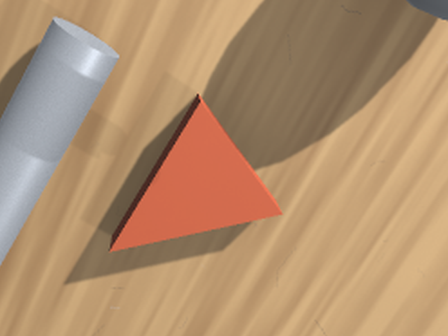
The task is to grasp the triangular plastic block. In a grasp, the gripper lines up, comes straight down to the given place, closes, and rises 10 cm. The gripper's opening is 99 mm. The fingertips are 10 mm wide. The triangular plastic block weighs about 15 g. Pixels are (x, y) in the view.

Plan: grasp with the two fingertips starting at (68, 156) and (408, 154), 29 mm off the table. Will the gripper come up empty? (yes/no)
yes
